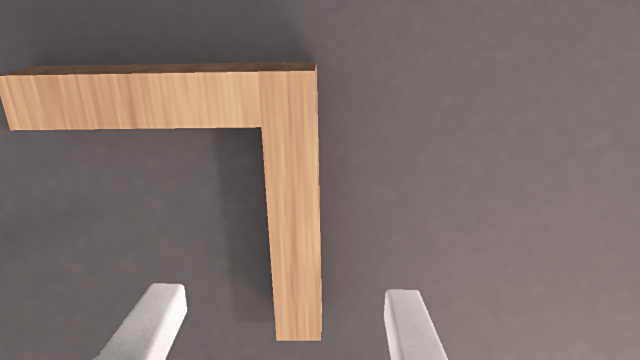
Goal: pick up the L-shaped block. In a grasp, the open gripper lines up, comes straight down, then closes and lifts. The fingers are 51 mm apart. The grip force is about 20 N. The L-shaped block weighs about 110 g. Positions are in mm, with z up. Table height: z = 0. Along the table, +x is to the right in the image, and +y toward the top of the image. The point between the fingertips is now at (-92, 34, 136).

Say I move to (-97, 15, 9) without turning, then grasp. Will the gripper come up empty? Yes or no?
No
